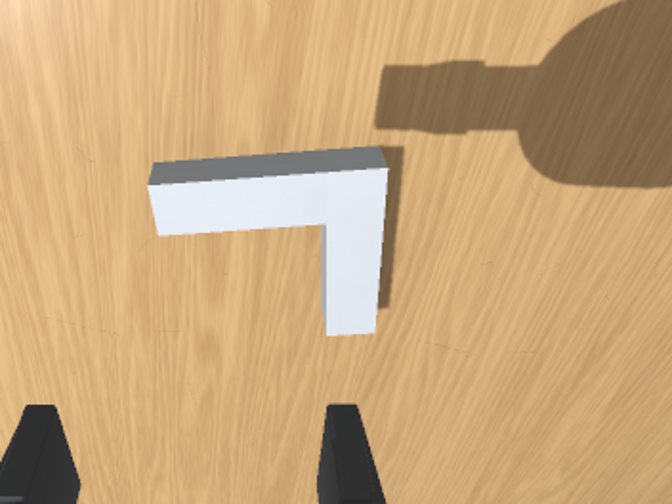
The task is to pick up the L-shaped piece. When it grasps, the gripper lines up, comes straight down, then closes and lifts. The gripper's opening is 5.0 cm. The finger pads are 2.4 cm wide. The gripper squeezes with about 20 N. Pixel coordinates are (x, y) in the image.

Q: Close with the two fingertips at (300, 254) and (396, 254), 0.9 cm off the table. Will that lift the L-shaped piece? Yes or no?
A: Yes
